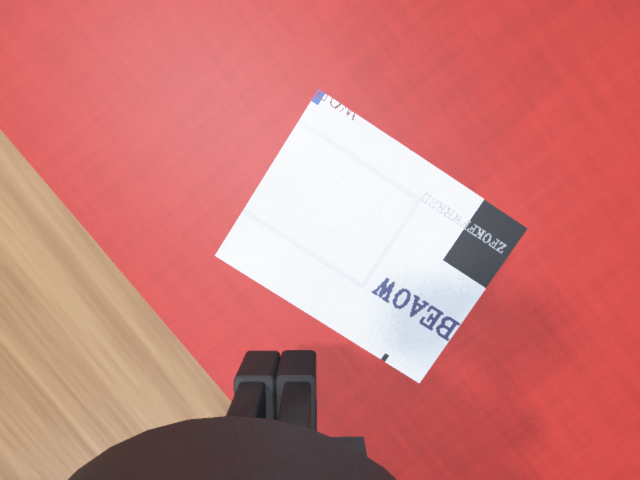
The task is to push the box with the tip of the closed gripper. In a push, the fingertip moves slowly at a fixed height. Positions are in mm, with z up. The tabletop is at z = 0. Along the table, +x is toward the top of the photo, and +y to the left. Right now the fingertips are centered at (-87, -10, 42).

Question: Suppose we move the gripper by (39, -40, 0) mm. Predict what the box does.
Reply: It slides, and turns counterclockwise by about 45° (seen from above).

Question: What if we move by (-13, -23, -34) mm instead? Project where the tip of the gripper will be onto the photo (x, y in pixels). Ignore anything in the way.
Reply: (346, 380)

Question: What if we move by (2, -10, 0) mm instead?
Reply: (313, 382)

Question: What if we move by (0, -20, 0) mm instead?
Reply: (346, 389)

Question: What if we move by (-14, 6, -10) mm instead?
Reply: (266, 416)

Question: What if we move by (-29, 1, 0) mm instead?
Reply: (279, 476)

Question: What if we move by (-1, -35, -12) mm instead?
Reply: (387, 375)

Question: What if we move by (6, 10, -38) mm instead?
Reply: (265, 330)
